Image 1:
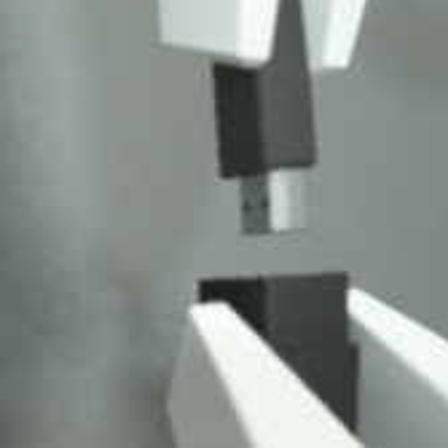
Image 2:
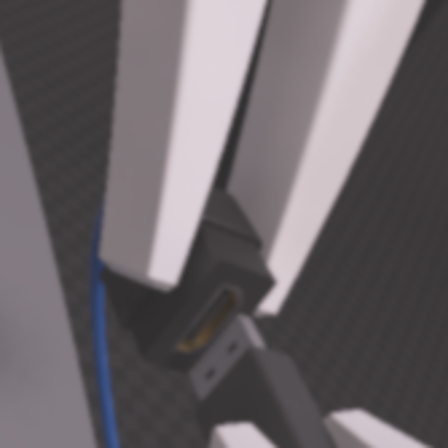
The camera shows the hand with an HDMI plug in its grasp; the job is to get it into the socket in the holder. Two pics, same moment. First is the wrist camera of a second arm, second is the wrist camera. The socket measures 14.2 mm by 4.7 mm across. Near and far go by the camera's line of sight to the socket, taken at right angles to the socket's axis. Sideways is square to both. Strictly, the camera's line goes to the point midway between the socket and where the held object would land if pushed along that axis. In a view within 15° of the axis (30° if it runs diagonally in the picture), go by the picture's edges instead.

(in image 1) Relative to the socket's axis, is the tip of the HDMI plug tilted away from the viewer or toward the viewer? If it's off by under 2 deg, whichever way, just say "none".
none

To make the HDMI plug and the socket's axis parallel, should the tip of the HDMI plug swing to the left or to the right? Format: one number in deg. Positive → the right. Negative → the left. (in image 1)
0

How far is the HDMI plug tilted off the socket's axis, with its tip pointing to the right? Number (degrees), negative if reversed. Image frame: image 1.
0
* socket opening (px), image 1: (270, 276)
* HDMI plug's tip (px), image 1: (269, 233)
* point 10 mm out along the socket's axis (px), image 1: (268, 208)
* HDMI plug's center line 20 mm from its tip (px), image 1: (261, 100)
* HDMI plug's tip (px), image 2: (222, 346)
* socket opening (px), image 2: (210, 321)
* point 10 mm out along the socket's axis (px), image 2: (230, 361)
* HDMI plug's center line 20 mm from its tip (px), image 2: (264, 433)
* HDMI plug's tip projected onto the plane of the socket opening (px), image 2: (210, 321)
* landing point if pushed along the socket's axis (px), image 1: (270, 276)
